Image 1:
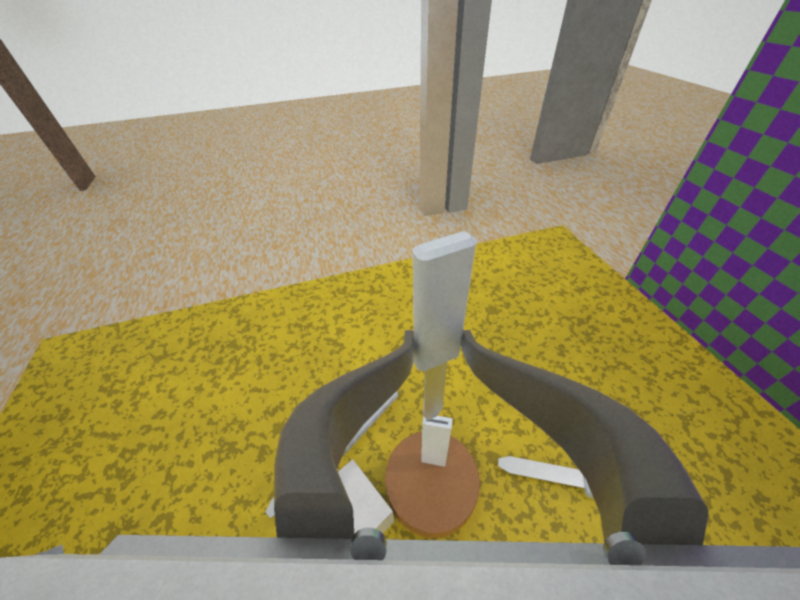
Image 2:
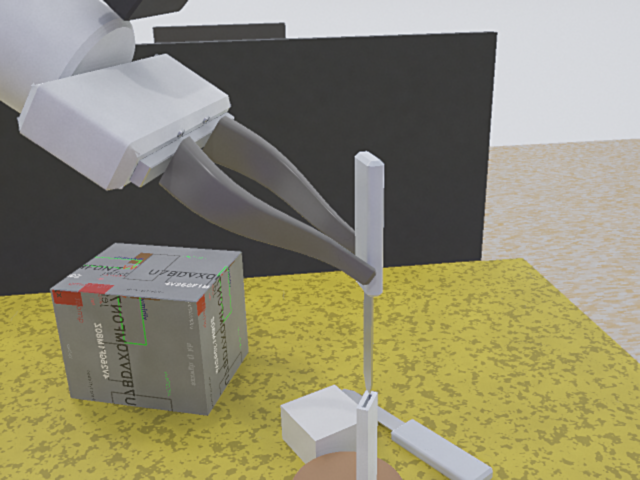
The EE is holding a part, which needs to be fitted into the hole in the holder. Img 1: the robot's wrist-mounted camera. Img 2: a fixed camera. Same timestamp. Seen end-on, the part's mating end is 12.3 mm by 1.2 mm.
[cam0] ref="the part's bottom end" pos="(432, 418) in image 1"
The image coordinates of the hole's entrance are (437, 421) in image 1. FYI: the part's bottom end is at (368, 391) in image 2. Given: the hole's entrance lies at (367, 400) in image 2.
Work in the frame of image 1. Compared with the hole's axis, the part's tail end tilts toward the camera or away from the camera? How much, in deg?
0 degrees
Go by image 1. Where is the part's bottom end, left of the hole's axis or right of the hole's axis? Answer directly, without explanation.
left
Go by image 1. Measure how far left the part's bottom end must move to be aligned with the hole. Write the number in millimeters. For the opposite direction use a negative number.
-3
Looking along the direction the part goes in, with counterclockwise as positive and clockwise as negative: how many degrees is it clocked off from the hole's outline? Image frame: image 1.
36°
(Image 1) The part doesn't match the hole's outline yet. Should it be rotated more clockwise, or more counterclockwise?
It should be rotated more clockwise.
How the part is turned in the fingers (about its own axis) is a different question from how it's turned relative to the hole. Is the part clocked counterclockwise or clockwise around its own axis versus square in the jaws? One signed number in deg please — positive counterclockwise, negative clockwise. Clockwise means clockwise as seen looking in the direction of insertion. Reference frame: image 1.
26
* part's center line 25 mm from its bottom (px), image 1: (433, 397)
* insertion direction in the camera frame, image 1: [0.03, 0.71, 0.70]
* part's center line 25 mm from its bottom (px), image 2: (368, 351)
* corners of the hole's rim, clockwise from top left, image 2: (368, 393), (372, 394), (365, 407), (361, 406)
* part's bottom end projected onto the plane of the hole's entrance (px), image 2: (368, 396)
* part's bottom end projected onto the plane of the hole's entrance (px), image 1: (432, 420)
